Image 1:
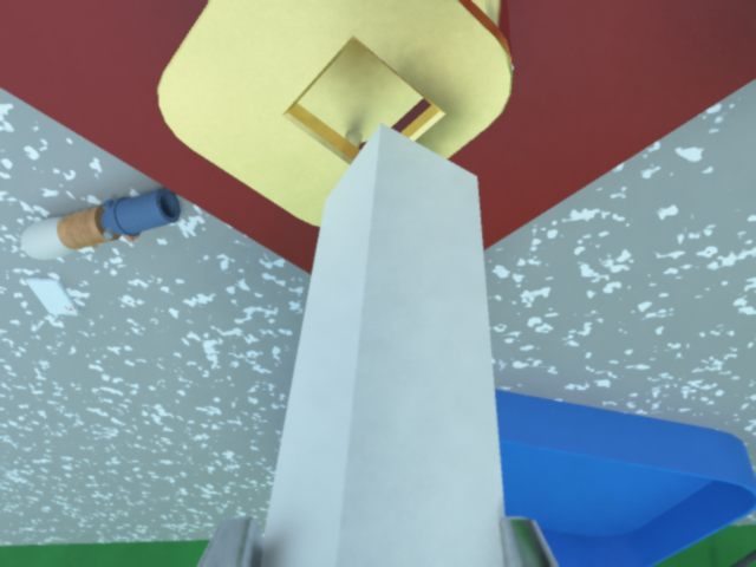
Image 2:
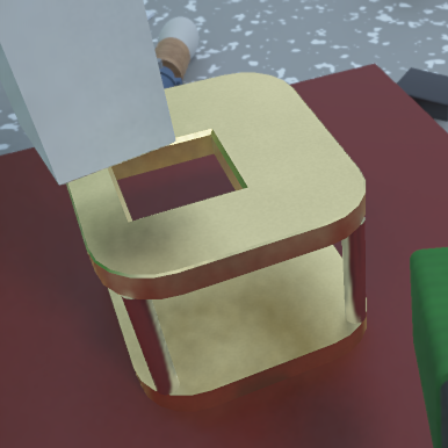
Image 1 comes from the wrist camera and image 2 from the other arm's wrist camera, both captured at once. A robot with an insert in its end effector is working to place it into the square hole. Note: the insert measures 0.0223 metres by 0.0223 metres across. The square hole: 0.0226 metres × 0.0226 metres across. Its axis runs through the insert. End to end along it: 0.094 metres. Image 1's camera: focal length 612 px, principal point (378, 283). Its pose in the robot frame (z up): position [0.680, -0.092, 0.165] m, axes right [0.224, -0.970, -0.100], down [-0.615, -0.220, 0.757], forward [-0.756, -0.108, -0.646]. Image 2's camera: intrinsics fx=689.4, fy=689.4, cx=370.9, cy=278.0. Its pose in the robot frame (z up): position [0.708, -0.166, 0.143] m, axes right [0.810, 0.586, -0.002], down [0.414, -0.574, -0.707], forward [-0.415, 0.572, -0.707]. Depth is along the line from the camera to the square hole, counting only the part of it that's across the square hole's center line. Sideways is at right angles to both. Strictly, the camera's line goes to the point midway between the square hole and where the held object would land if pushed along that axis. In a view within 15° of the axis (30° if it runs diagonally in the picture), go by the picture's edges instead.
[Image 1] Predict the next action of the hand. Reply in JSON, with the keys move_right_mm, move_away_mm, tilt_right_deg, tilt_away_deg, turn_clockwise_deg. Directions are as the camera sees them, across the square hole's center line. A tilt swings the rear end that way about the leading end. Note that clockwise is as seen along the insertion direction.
{"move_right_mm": -9.8, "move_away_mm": -7.0, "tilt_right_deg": -2, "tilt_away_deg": 3, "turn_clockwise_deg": 10}

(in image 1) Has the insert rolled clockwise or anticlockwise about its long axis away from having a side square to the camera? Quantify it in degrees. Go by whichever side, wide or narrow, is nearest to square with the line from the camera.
clockwise, 30°
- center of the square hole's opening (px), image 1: (362, 114)
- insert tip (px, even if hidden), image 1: (399, 185)
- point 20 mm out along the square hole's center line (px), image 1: (349, 176)
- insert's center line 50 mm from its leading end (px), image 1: (387, 396)
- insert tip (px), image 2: (98, 136)
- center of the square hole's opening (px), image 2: (173, 171)
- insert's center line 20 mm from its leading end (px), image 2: (65, 39)
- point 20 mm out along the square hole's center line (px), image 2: (151, 85)
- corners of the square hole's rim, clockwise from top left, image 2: (107, 157), (209, 131), (242, 186), (131, 218)
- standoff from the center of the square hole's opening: 12.0 mm
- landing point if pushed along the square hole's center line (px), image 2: (114, 186)
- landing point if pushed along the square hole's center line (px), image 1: (403, 149)

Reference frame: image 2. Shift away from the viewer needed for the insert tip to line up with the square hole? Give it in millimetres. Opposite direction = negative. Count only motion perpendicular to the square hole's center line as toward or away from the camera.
+0.5

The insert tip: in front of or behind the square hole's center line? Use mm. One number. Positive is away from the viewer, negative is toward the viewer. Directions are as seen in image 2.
-0.5
